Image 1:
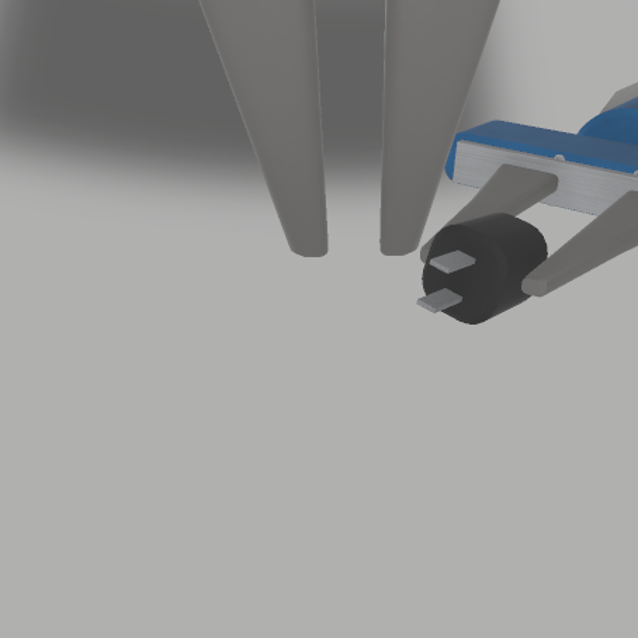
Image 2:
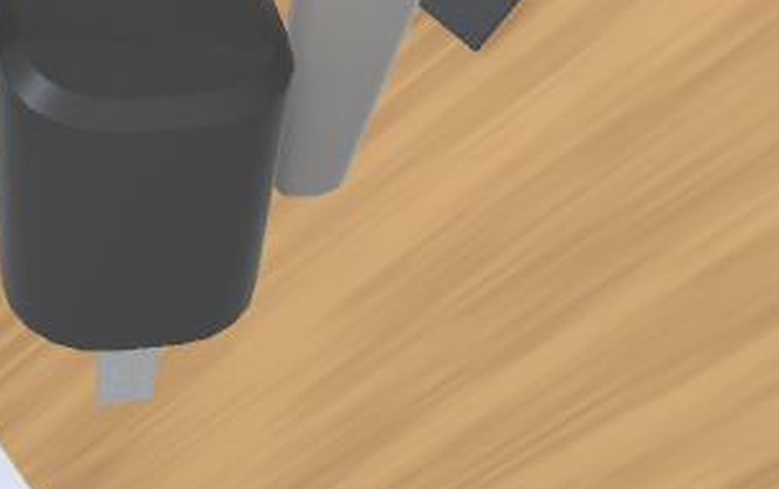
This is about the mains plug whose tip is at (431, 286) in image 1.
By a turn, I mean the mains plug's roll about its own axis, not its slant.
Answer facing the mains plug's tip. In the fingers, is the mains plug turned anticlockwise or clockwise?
clockwise
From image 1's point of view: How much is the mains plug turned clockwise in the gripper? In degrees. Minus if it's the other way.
9.4
